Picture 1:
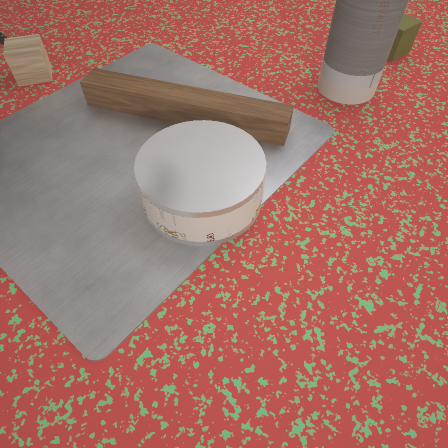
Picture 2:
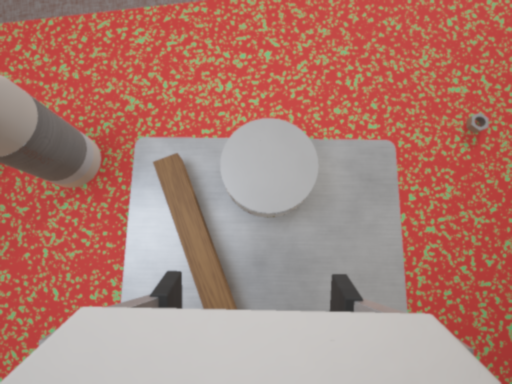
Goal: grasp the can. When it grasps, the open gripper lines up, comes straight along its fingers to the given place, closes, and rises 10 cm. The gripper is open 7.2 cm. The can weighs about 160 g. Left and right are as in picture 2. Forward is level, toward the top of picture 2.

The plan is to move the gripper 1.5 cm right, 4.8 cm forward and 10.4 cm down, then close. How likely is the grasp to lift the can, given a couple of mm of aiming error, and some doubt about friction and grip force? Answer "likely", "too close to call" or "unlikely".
unlikely

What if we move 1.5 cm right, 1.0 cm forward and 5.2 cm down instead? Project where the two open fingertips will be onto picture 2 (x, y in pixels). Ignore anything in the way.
(223, 271) and (335, 273)

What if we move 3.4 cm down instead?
(195, 289) and (317, 292)

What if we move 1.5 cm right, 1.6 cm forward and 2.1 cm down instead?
(218, 261) and (347, 263)
